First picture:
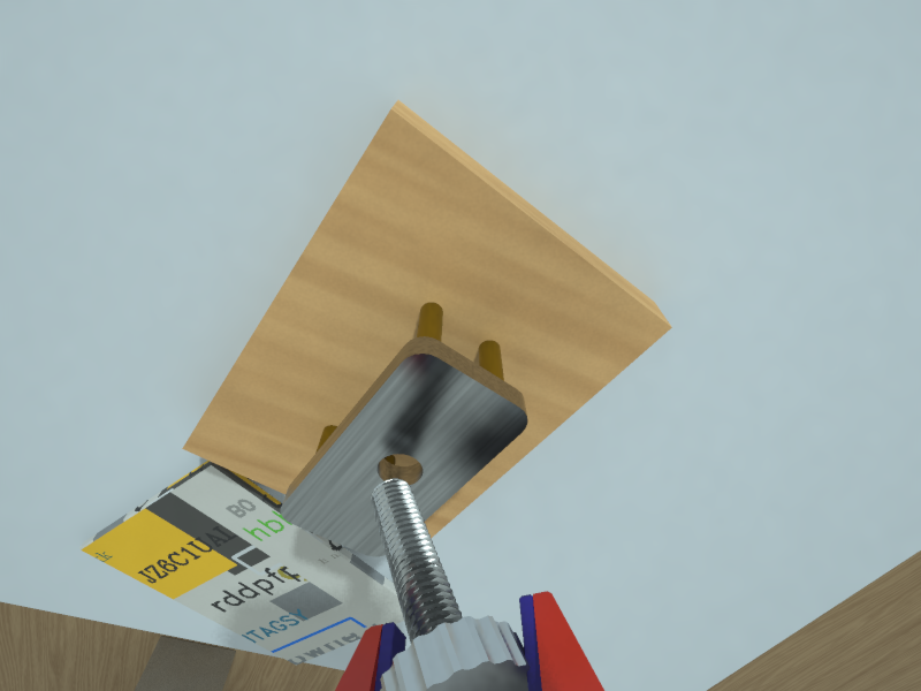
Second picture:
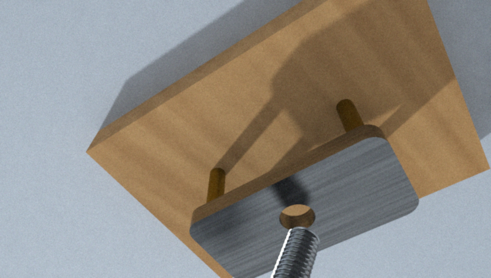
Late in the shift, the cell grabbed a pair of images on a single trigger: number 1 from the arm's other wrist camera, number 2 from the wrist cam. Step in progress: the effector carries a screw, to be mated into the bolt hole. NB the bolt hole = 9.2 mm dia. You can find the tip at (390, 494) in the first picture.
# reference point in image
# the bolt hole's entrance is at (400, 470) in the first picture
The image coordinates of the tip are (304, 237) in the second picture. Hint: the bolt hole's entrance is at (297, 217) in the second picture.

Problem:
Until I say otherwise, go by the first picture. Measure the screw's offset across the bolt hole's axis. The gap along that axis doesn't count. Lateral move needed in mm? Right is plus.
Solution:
1 mm
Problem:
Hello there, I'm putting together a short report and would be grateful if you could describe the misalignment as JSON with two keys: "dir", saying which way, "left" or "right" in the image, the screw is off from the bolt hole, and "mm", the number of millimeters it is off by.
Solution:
{"dir": "left", "mm": 1}
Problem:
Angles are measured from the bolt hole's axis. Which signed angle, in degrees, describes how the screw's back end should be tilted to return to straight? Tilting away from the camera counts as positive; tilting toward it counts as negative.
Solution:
+12°
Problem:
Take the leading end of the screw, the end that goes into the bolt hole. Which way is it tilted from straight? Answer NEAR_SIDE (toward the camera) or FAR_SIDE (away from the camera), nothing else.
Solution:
FAR_SIDE
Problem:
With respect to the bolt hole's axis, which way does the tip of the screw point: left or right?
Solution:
Left
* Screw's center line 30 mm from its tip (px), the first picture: (438, 634)
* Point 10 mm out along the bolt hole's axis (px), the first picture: (394, 511)
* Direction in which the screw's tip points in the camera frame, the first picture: [-0.34, -0.39, 0.86]
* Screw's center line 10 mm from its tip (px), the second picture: (292, 270)
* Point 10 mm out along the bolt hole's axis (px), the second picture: (302, 249)
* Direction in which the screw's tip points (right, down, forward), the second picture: [0.37, -0.52, 0.77]
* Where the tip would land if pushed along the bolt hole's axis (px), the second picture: (301, 219)
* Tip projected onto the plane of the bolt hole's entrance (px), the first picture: (394, 470)
